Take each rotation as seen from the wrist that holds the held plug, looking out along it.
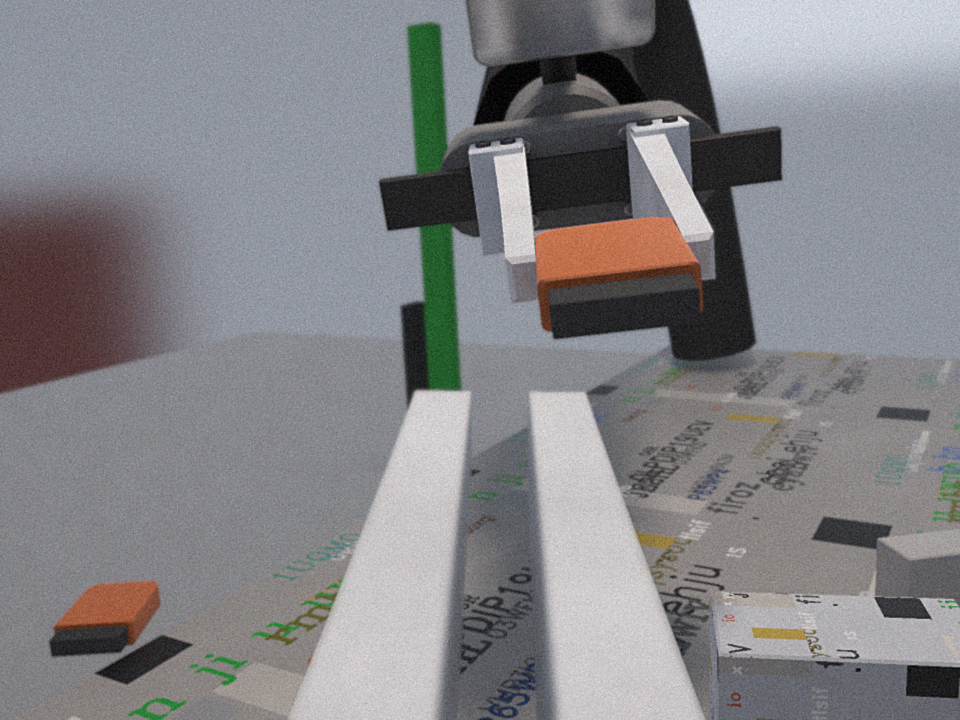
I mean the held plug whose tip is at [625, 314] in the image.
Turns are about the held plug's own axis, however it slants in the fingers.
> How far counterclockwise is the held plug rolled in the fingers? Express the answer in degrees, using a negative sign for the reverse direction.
0
